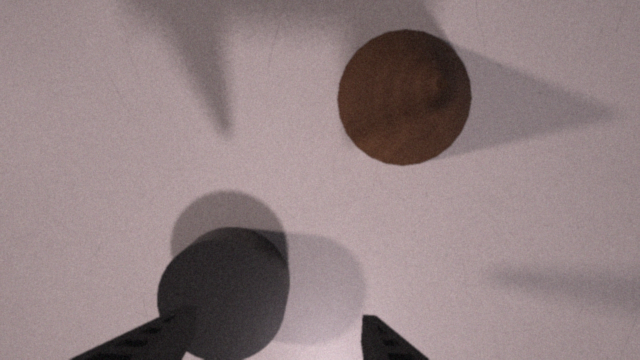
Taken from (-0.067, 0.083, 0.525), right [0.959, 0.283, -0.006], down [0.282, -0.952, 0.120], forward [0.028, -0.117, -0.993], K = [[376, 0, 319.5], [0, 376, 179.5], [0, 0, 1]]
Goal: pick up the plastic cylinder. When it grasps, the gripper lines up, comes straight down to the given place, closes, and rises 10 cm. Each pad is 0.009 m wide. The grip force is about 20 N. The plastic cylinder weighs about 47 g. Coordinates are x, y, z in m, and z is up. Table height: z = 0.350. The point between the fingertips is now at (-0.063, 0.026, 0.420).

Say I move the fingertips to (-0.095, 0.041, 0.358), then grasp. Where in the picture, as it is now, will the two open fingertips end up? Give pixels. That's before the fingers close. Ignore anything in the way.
(181, 205) and (289, 210)

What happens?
The fingers miss it, and close on air.

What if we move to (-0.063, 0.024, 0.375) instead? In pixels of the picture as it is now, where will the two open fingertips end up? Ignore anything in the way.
(230, 272) and (348, 278)

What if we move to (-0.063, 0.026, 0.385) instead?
(225, 276) and (352, 282)

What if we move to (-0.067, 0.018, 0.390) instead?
(207, 299) and (336, 306)

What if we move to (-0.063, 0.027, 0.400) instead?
(215, 289) and (356, 296)
